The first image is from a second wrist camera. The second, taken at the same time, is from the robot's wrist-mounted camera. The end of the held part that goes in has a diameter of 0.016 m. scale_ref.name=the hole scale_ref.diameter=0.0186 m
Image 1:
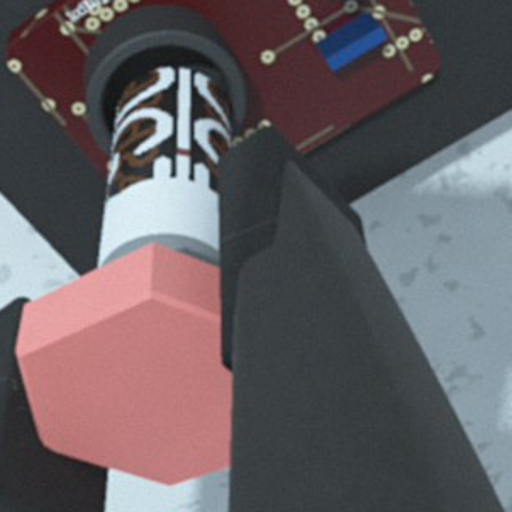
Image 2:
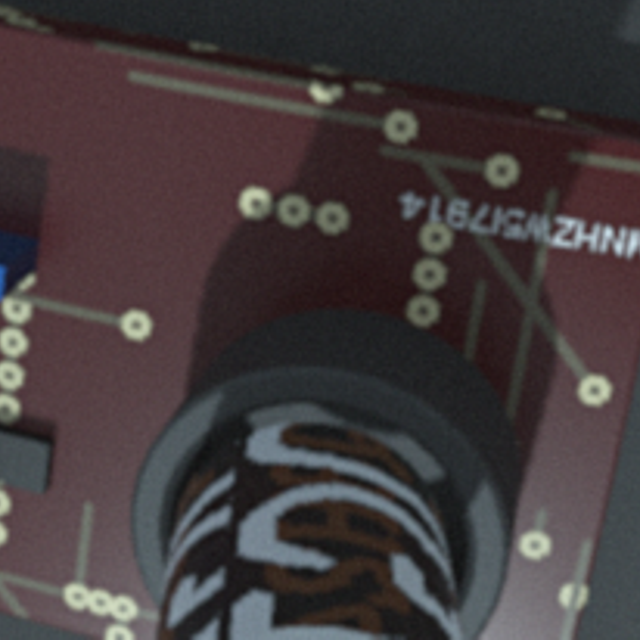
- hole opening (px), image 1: (167, 107)
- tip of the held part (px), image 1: (173, 115)
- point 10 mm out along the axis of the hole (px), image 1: (174, 138)
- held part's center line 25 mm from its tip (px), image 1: (168, 228)
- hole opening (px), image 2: (315, 545)
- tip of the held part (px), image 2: (308, 542)
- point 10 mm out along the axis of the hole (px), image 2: (282, 621)
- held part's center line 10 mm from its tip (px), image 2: (308, 620)
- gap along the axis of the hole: 1.6 mm
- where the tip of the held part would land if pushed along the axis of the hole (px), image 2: (313, 531)
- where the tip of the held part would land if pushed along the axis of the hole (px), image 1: (172, 110)

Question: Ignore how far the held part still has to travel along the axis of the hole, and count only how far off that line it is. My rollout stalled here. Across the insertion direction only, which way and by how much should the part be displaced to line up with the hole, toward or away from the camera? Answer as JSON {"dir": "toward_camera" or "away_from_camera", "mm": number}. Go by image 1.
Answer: {"dir": "toward_camera", "mm": 0.8}

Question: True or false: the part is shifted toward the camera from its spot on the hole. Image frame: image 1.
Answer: False

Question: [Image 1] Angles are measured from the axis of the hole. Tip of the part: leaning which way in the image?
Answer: Right

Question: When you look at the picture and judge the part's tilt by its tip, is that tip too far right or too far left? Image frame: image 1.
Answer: The tip is too far right.

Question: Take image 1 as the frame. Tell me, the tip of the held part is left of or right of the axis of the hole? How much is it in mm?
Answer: 0.6 mm right

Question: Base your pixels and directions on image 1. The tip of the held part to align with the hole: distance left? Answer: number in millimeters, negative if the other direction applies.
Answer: +0.6

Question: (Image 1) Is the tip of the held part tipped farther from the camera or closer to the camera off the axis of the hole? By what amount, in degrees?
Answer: 5.7° closer

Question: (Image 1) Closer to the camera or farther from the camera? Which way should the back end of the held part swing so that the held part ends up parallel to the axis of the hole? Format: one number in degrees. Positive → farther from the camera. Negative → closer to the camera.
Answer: -5.7

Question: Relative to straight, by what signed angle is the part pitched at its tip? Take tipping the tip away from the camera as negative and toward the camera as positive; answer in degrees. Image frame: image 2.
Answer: -4.1°

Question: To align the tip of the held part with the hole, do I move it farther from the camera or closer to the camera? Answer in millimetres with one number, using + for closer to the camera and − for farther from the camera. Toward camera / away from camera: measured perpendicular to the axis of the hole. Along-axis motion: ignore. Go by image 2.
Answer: -0.9

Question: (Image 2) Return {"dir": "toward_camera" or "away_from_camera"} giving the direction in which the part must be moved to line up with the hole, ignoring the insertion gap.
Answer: {"dir": "away_from_camera"}
